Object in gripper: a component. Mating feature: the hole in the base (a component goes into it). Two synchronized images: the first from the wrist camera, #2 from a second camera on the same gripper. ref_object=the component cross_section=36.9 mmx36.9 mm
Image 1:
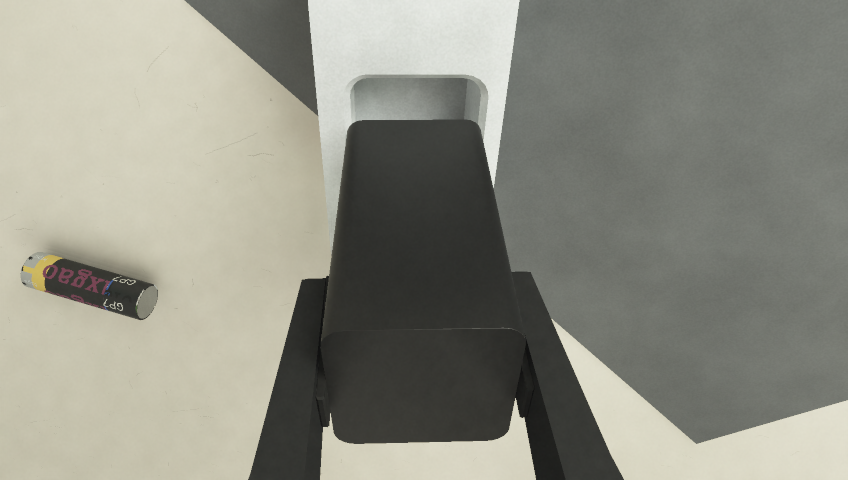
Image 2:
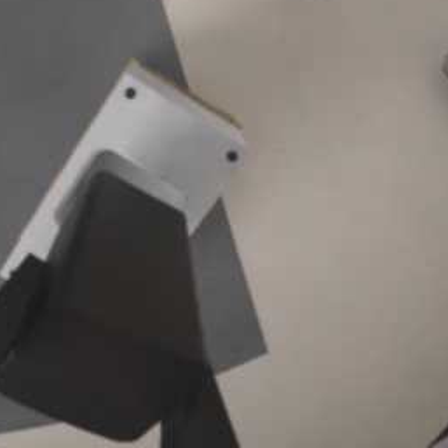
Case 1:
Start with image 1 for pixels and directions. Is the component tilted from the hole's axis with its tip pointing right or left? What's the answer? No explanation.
Right

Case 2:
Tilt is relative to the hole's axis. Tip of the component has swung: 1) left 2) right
2

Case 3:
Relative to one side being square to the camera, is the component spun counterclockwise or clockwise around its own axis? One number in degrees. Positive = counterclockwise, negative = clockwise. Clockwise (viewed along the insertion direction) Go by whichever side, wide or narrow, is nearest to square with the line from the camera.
-2

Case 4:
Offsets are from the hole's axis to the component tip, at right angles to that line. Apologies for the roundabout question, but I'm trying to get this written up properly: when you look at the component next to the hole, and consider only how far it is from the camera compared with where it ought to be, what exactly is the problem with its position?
It's too far from the camera

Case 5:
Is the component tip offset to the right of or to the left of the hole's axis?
Left

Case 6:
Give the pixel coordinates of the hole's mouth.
(415, 139)

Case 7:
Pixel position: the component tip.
(414, 176)

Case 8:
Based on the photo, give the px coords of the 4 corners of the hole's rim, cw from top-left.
(348, 80), (483, 81), (471, 190), (354, 191)

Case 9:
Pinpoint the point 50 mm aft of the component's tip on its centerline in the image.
(419, 302)

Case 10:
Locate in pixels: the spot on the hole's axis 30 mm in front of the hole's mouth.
(420, 196)

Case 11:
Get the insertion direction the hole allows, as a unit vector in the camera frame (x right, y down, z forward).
[-0.06, -0.65, 0.76]

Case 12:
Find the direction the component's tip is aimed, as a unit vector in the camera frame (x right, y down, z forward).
[-0.03, -0.65, 0.76]

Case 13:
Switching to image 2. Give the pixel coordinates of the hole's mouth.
(119, 210)

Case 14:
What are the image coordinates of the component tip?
(119, 231)

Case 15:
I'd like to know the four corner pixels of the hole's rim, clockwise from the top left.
(102, 145), (189, 197), (136, 267), (53, 220)

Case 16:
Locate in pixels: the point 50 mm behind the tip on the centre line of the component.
(105, 320)

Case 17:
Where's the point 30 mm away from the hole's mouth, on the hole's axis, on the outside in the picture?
(110, 248)

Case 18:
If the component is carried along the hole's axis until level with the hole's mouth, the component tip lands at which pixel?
(124, 209)

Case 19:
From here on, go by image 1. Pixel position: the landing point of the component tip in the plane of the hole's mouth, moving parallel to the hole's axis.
(411, 143)

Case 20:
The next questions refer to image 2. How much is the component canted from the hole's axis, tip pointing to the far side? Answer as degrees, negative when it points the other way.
0

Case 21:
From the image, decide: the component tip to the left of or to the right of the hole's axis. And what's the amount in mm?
Right, 1.6 mm

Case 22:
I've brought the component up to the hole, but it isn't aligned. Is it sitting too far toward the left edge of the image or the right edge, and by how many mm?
The right edge, 1.6 mm
